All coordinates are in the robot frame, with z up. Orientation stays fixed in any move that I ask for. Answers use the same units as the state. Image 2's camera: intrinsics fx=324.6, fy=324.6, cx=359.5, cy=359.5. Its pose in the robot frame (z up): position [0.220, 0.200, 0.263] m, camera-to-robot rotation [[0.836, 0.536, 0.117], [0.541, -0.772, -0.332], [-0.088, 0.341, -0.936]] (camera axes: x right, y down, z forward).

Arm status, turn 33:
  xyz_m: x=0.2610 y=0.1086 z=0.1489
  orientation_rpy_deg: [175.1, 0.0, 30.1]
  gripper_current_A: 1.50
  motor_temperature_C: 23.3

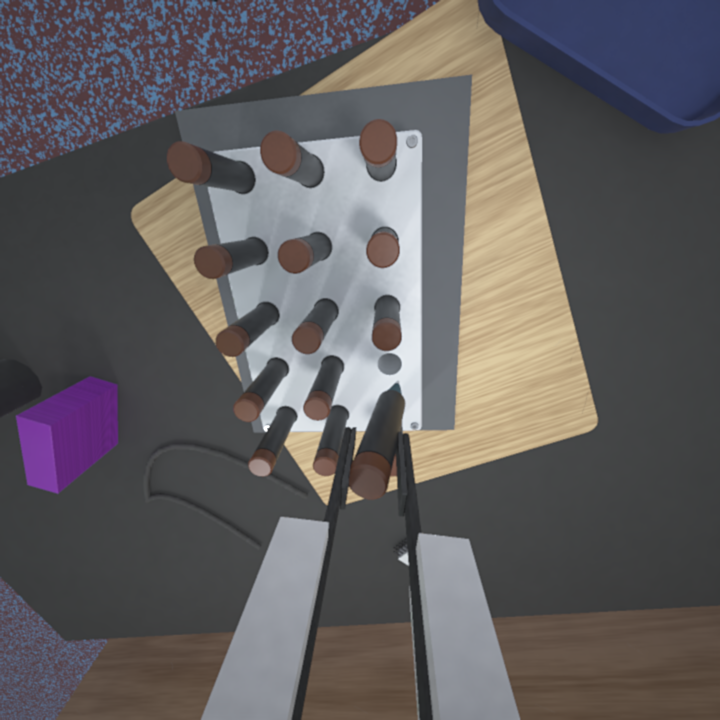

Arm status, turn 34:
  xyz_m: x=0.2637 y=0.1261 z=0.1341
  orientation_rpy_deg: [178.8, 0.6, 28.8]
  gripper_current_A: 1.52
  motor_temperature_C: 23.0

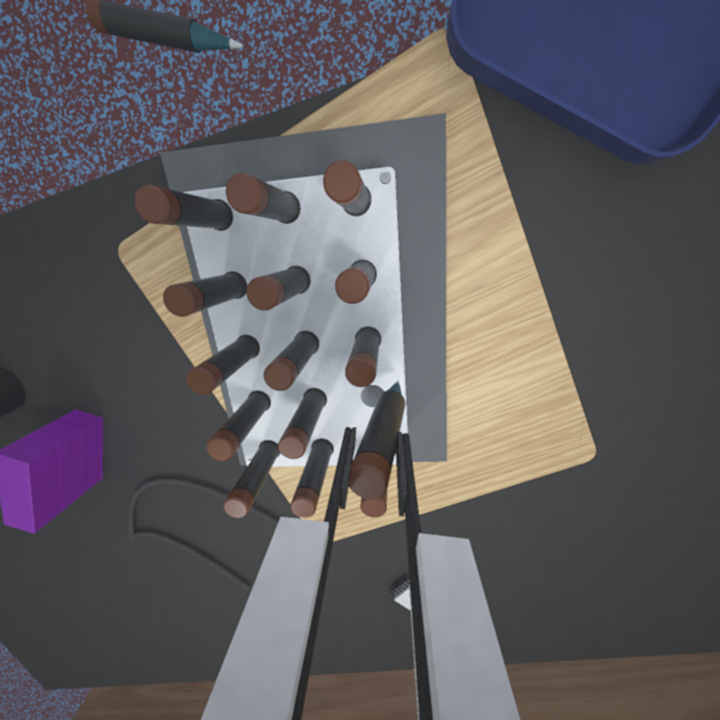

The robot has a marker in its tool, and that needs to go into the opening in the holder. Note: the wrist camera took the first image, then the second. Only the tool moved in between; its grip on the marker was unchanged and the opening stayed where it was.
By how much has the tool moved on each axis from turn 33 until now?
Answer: x=0.0027 y=0.0175 z=-0.0148
